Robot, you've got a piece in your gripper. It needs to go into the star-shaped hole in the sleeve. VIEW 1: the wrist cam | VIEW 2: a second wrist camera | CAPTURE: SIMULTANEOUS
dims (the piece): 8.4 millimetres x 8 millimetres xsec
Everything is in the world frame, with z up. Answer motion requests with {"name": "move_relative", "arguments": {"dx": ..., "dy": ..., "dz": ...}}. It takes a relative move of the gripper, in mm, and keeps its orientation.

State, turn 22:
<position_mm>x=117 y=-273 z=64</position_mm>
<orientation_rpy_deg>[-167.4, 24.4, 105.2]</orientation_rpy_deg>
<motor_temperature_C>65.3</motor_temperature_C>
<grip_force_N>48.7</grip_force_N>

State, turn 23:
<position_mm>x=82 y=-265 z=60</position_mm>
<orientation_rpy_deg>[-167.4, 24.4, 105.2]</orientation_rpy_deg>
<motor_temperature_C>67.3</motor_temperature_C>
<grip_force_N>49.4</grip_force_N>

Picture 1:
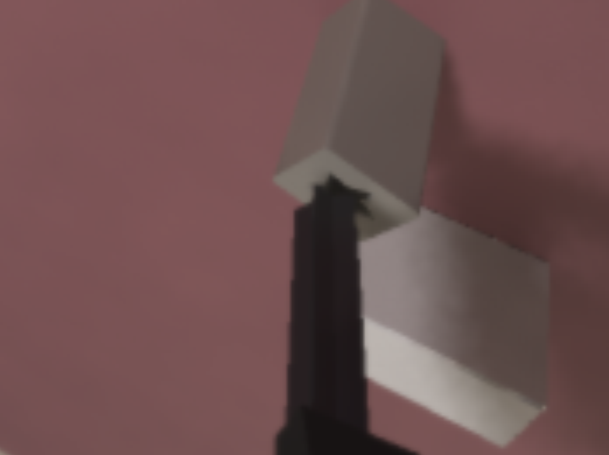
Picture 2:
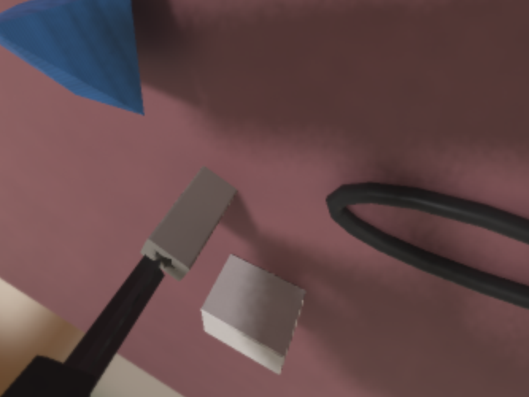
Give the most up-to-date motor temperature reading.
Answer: 67.3 C
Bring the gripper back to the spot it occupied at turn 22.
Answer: {"name": "move_relative", "arguments": {"dx": 35, "dy": -8, "dz": 4}}
